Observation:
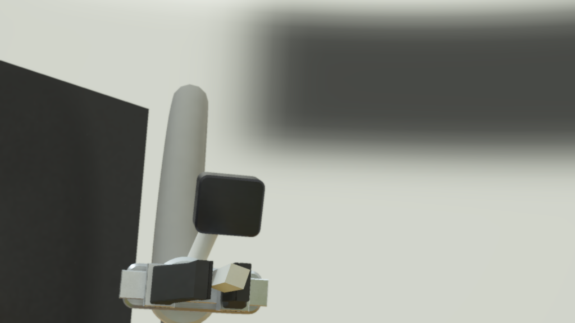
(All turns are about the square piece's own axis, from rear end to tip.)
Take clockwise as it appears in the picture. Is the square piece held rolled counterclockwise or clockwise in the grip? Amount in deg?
Clockwise, 15.8 degrees
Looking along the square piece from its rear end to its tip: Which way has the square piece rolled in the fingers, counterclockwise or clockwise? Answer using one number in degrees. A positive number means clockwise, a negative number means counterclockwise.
-15.8
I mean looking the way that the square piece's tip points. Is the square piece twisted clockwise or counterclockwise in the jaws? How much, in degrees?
Counterclockwise, 15.8 degrees
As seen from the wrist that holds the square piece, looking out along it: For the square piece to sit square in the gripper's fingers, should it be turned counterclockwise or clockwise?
Clockwise
